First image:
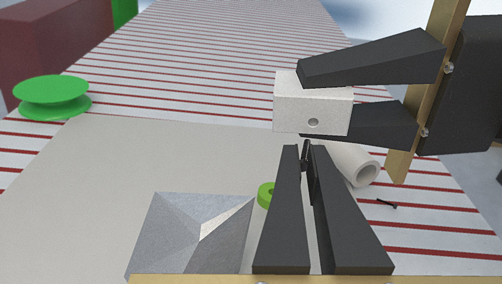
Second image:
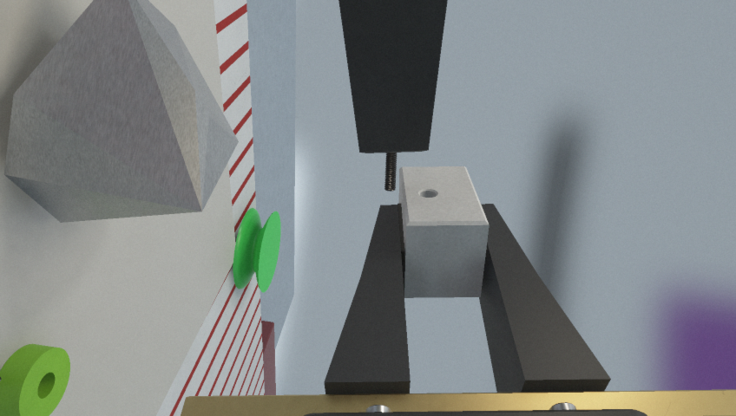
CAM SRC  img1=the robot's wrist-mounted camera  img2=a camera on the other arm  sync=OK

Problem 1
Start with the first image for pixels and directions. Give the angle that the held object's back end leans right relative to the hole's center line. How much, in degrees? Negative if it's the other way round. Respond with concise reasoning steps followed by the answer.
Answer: Tip at (307, 141)
10 mm back along its center line: (304, 154)
If it were straight, that would be at (307, 155)
The difference has a component of 2.8 px left
At about 2.36 px/mm, that's 2.8 / 2.36 = 1.2 mm
Its back end leans asin(1.2 / 10) = 7° that way, so its tip points right
Answer: -7
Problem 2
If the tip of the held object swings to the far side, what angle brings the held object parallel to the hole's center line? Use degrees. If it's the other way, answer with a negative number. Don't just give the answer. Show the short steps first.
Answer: If it were straight, the held object would be seen about 38° from end-on
It's seen about 36° from end-on
Its back end leans 38 - 36 = 2° to the near side, so its tip points to the far side
Answer: -2
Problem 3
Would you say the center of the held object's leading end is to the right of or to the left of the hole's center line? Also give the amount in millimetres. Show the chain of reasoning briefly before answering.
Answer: Tip at (307, 141), hole at (313, 122)
Gap along the axis ≈ 0.3 mm
Pushed straight in, it lands at (307, 140)
Its miss has a component of 6.4 px left
Scale that way ≈ 2.29 px/mm
Offset = 6.4 / 2.29 = 2.8 mm
Answer: left, 2.8 mm
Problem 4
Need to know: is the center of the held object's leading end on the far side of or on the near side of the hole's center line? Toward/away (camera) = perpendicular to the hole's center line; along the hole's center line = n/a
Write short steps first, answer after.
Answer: The first image: tip at (307, 141), hole at (313, 122)
The second image: tip at (389, 189), hole at (428, 193)
Let g be the gap along the axis, d the offset away from the first image's camera, and s the offset to the right in the first image
s ≈ -2.8 mm
In the first image it looks 8.1 mm out along the axis: 0.57 g + 0.82 d + 0.01 s = 8.1
In the second image it looks 0.5 mm out along the axis: 0.89 g - 0.11 d - 0.44 s = 0.5
Solving: g = 0.4 mm, d = 9.7 mm
Answer: far side
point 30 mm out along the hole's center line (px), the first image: (315, 169)
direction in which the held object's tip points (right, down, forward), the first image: [0.22, -0.58, 0.78]
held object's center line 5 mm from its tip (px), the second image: (390, 171)
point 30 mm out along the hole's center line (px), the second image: (433, 78)
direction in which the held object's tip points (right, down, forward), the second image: [-0.03, 0.93, 0.37]
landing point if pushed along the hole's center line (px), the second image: (389, 190)
